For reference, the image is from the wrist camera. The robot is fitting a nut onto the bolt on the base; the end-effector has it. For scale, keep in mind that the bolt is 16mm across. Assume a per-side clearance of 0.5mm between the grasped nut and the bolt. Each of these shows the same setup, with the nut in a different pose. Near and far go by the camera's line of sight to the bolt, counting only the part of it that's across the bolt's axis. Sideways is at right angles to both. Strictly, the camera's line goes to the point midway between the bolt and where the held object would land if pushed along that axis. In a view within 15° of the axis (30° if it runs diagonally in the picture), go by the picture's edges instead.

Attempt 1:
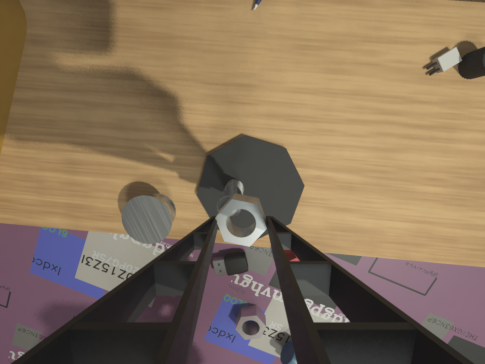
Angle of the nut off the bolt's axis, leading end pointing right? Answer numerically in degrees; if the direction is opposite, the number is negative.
+2

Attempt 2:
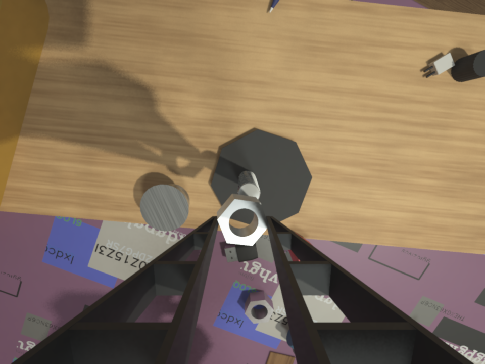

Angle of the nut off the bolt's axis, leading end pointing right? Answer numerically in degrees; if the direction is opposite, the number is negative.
-8

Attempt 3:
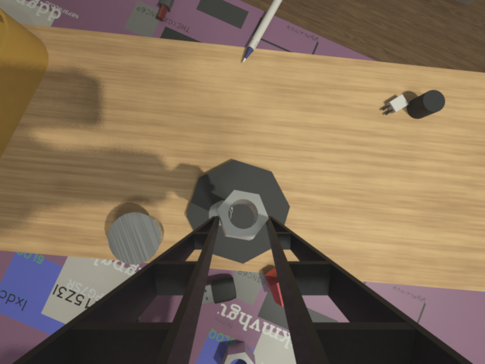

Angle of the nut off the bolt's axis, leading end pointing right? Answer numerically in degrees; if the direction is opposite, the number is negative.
-5

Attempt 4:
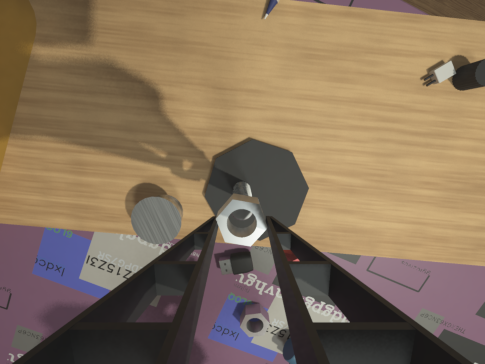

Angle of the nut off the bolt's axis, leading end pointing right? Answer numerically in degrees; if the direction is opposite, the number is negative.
0

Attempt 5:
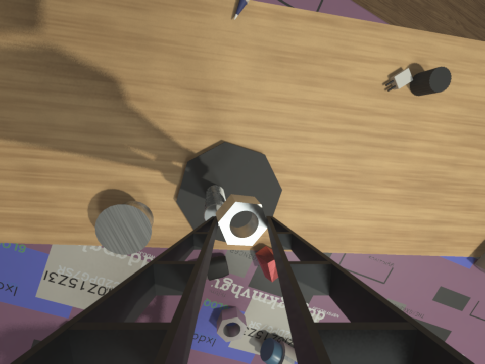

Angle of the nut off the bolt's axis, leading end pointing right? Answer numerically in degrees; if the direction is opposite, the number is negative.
-6

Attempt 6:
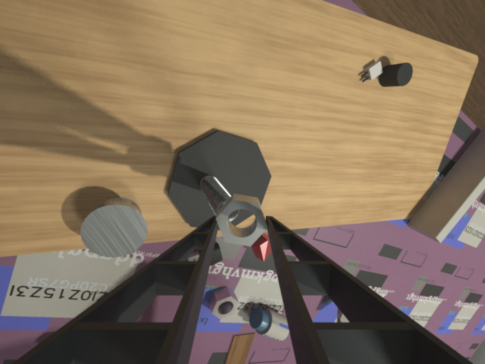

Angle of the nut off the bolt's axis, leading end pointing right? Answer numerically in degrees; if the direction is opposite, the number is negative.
+13

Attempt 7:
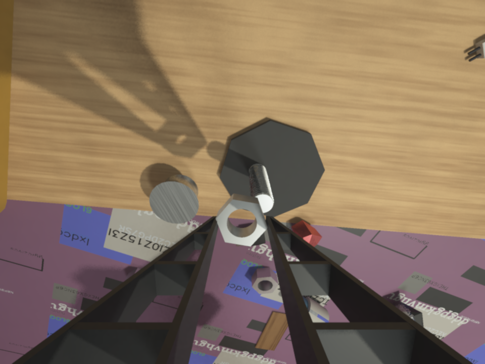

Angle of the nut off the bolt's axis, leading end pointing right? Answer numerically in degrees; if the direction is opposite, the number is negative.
-1

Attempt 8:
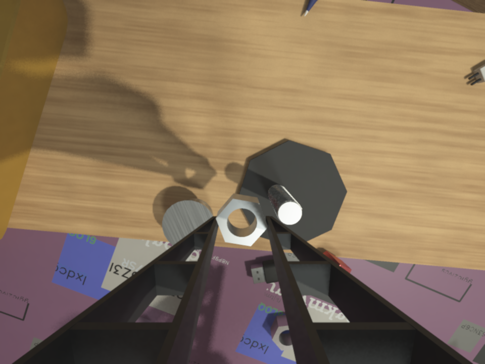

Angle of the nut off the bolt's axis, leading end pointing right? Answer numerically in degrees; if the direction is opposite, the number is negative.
-1
